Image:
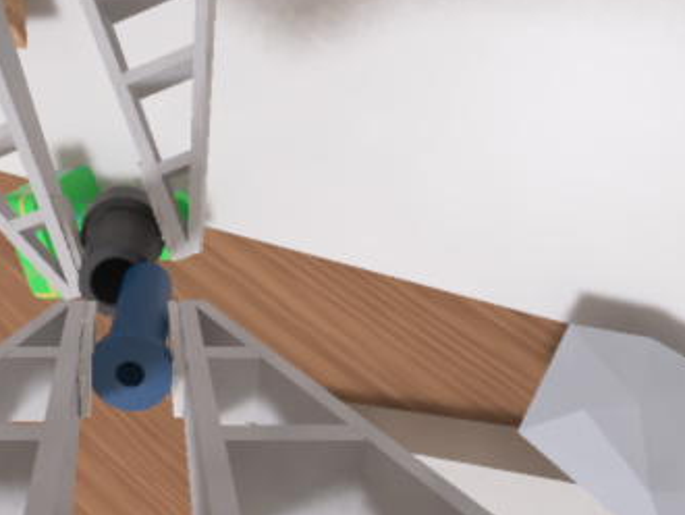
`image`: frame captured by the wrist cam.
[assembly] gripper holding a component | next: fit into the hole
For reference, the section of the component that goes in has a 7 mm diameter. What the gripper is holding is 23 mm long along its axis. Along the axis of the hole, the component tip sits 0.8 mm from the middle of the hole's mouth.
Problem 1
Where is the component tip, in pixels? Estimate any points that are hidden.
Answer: (147, 284)

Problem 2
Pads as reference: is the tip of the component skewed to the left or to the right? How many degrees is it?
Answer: 6° right

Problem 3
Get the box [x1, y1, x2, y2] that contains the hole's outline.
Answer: [90, 258, 142, 305]

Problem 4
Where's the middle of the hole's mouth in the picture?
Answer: (116, 282)

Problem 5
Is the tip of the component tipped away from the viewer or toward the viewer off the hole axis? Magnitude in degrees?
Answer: 0°

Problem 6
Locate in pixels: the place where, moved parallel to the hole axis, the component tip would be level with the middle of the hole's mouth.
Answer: (147, 282)

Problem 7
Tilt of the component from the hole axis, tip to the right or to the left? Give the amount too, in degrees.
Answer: 4° right

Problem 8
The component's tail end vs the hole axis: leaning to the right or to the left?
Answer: left

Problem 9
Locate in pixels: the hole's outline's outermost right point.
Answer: (142, 284)
